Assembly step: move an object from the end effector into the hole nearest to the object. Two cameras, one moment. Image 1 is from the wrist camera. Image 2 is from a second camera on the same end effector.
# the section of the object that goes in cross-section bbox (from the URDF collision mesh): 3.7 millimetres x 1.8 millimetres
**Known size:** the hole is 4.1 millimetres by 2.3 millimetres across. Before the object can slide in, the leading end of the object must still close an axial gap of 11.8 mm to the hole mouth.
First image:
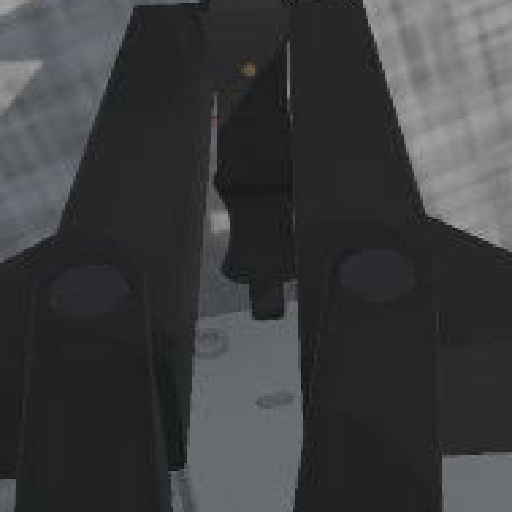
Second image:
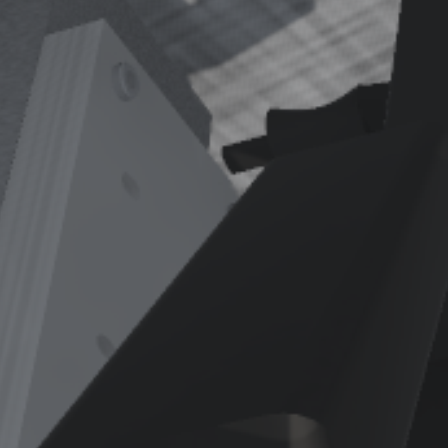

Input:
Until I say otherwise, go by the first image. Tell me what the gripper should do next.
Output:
Turn the object 12.8° counterclockwise, as seen from its tail end. Then push it straight in.
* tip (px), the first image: [268, 315]
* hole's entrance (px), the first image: [275, 400]
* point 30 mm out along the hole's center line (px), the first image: [257, 169]
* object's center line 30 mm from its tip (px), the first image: [249, 61]
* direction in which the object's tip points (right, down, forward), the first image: [0.05, 0.87, 0.49]
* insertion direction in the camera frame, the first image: [0.05, 0.87, 0.49]
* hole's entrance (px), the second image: [131, 186]
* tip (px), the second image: [227, 160]
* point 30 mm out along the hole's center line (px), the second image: [380, 119]
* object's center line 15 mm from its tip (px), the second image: [353, 126]
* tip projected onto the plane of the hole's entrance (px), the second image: [131, 186]
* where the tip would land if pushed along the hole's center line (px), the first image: [275, 399]
